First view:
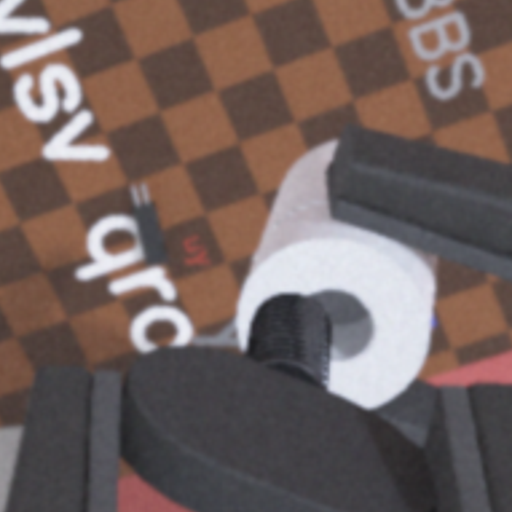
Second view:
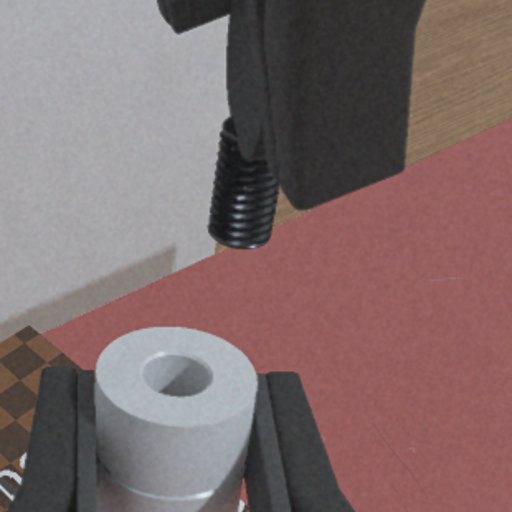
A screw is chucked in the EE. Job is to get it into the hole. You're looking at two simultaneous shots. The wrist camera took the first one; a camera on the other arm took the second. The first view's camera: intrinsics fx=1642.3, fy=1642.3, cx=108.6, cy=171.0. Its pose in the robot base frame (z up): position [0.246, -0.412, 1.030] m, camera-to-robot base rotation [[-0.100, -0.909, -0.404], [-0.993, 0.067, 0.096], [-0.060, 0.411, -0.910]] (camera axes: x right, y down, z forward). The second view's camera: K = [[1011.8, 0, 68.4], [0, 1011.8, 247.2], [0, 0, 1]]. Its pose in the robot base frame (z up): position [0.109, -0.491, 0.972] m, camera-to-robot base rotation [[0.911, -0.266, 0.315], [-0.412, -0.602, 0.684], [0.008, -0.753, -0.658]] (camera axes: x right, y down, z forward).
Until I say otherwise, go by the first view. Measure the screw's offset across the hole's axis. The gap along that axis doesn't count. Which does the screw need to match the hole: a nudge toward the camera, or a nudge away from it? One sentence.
It needs a nudge away from the camera.

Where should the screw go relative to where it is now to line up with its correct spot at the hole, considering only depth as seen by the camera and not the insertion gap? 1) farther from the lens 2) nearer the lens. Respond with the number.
1

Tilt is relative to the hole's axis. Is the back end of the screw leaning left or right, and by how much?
Right, 4°

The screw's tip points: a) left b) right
a

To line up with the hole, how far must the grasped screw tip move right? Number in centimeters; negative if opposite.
+0.40

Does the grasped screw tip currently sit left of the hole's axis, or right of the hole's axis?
Left

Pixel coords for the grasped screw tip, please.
(290, 327)

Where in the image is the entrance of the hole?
(332, 327)

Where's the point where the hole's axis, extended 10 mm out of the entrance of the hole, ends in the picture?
(322, 369)

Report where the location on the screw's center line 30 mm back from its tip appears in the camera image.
(269, 492)

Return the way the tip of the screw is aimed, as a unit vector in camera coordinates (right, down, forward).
[0.16, -0.35, 0.92]

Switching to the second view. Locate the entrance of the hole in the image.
(176, 373)

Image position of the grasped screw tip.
(238, 232)

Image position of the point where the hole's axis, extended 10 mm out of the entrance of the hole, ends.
(182, 308)

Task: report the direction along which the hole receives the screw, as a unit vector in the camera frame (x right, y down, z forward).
[-0.02, 0.86, 0.51]

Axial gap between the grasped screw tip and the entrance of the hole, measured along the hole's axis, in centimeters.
1.78 cm

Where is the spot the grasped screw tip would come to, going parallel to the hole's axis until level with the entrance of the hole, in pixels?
(224, 350)

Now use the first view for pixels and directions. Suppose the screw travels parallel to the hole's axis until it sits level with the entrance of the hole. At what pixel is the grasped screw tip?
(311, 255)

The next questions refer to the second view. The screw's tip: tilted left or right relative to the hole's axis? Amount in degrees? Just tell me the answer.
Left, 2°

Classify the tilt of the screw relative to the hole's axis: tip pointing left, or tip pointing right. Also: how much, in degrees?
Left, 2°
